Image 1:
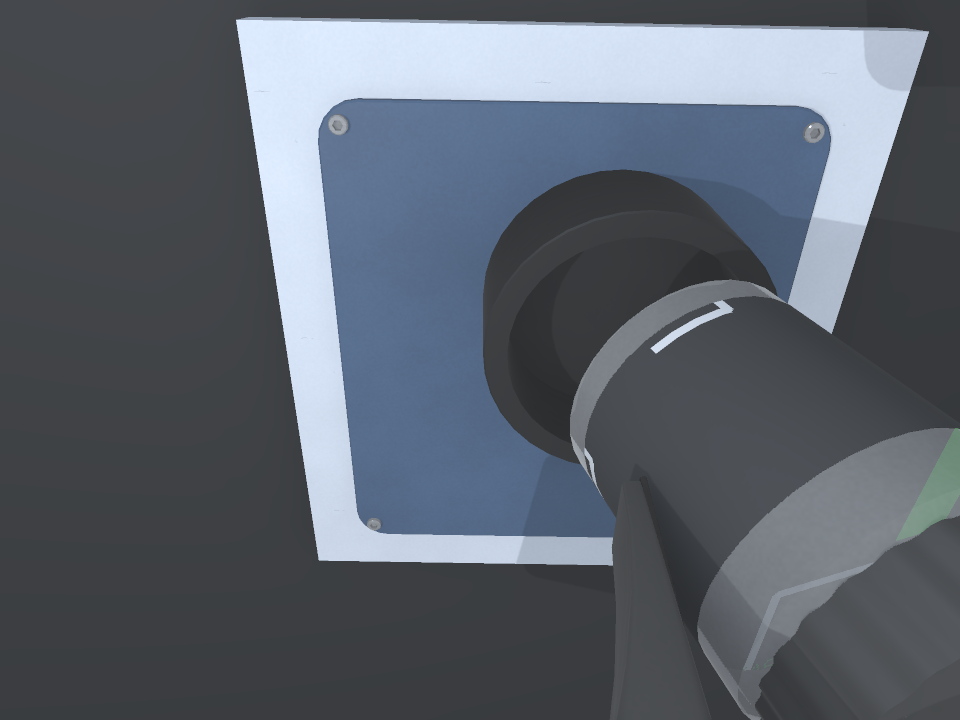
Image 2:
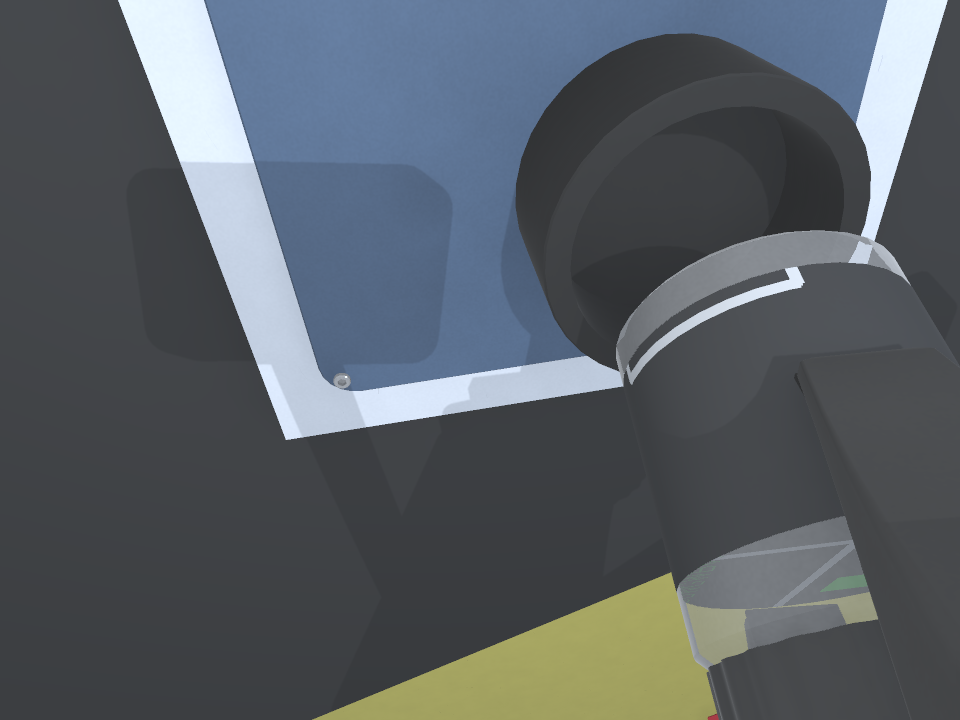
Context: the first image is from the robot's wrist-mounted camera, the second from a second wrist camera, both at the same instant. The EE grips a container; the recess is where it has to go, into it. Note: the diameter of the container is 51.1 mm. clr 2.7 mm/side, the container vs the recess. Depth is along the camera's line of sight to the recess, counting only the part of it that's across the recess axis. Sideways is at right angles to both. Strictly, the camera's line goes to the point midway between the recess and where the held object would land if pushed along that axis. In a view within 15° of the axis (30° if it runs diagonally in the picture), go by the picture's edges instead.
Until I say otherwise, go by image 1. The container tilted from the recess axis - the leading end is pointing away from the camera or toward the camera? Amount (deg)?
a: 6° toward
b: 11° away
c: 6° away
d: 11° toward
d
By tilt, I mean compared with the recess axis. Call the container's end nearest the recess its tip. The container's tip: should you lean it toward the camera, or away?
away
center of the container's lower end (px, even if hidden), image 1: (680, 387)
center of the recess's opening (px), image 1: (630, 354)
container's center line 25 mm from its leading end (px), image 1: (757, 468)
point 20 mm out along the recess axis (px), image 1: (649, 404)
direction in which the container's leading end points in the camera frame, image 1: [-0.31, -0.53, 0.79]
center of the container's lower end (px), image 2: (747, 320)
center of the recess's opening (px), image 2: (706, 248)
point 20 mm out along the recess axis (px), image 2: (751, 301)
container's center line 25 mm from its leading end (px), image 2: (795, 437)
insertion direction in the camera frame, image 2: [-0.13, -0.60, 0.79]
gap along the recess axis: 17 mm
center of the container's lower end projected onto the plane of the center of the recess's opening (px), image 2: (711, 276)
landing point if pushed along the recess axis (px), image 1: (661, 347)
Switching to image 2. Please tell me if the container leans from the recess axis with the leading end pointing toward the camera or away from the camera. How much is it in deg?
13° toward
